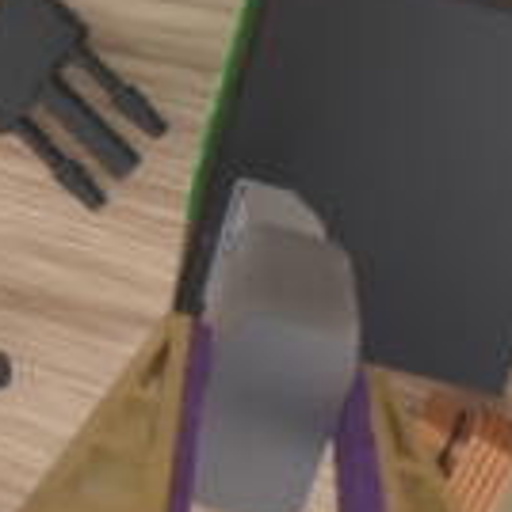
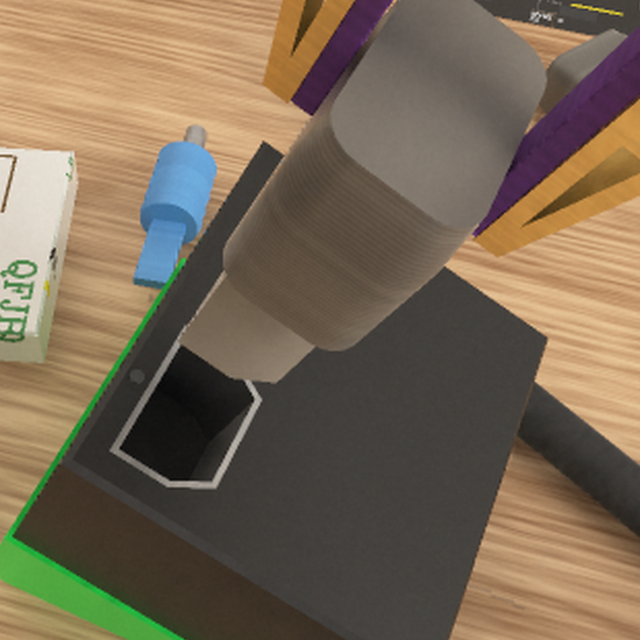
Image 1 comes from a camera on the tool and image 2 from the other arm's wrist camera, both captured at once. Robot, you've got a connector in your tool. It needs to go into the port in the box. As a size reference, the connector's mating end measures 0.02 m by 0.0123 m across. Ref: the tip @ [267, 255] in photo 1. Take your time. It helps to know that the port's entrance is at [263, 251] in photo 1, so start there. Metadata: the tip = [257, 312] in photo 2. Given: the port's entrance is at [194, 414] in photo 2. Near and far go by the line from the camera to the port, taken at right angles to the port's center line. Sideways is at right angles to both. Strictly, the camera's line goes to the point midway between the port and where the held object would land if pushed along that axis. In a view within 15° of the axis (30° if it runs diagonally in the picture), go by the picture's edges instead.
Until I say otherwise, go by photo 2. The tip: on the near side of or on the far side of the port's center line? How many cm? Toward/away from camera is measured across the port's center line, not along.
far side, 0.7 cm

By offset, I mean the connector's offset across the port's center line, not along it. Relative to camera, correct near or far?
Near

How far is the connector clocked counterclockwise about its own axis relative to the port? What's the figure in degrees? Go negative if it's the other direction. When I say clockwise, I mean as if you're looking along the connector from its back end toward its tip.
-2

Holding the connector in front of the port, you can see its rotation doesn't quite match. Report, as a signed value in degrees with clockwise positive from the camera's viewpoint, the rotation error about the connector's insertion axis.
+2 degrees
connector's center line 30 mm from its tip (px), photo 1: [265, 375]
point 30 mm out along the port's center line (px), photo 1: [261, 355]
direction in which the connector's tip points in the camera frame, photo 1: [-0.01, -0.22, 0.98]
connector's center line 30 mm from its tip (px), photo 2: [390, 160]
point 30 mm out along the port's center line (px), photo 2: [293, 309]
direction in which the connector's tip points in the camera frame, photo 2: [-0.35, 0.34, 0.87]
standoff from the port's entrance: 1.6 cm
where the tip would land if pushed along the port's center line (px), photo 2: [209, 367]
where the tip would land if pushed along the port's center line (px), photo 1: [267, 207]

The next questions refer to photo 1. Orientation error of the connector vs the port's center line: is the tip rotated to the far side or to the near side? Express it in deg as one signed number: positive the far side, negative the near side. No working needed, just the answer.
0
